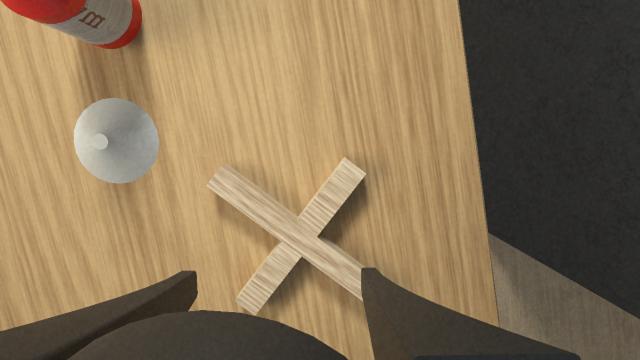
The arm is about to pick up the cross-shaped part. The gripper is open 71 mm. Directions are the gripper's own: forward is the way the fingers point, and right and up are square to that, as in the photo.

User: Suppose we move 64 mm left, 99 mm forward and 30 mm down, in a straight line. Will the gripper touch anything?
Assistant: No.

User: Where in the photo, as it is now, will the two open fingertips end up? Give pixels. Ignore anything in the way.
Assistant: (158, 268) and (257, 267)

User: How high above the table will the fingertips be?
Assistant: 50 mm

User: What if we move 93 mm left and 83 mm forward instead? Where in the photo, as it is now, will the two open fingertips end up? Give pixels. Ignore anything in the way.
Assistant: (100, 234) and (206, 232)

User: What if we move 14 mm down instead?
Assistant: (199, 314) and (361, 311)

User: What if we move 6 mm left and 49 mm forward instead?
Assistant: (217, 248) and (341, 245)
